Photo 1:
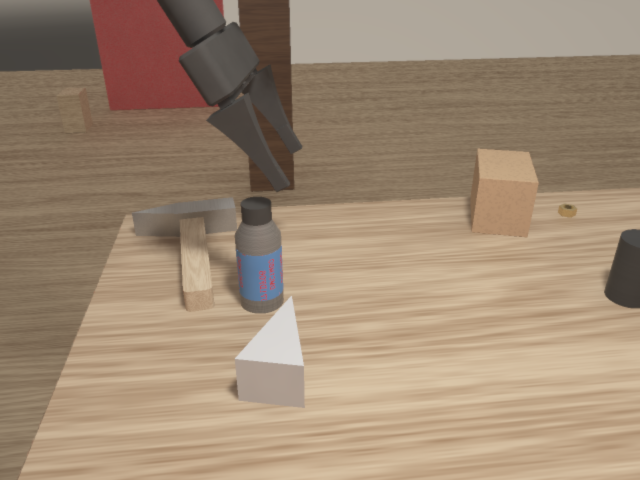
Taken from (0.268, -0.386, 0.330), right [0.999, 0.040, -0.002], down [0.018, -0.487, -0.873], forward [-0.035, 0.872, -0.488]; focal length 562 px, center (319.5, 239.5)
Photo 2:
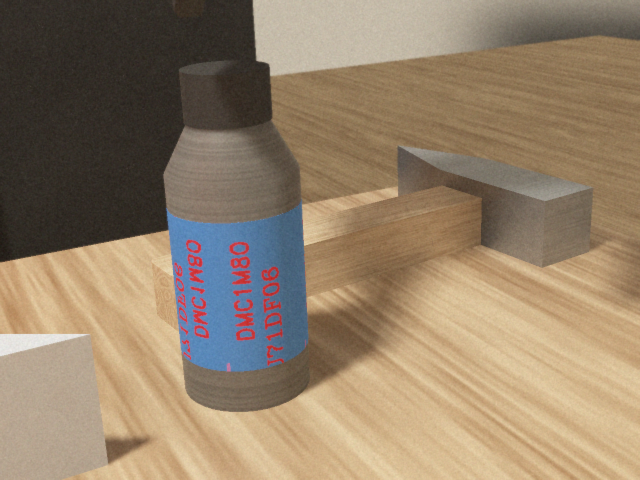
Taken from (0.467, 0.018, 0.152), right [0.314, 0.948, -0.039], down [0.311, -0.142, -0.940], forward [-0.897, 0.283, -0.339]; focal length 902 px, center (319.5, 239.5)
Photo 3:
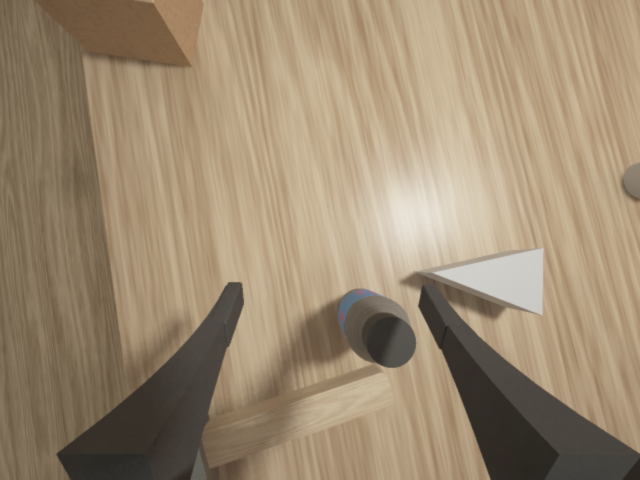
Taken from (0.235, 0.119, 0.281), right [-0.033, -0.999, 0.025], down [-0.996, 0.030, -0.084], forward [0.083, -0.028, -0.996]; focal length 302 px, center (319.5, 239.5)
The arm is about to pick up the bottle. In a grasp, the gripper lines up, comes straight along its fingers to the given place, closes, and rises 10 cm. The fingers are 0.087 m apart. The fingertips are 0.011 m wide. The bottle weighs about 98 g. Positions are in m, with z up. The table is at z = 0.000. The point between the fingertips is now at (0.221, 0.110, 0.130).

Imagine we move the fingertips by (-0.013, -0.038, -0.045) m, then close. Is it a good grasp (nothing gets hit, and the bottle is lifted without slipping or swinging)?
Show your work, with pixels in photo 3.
Open fingertips: (319, 305) and (454, 307)
Their height above the table: 0.085 m
Way in: clear.
The fingers overlap it by 0.031 m from their tips.
Width at the pads: 0.027 m
Once gripped, the pads press on it head-on.
Weight: about 98 g
Center of mass: (370, 321)
The pads can hold that.
Answer: Yes

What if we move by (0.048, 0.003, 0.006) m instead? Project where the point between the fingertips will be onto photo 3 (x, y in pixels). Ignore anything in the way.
(322, 196)

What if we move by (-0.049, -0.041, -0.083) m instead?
(380, 348)
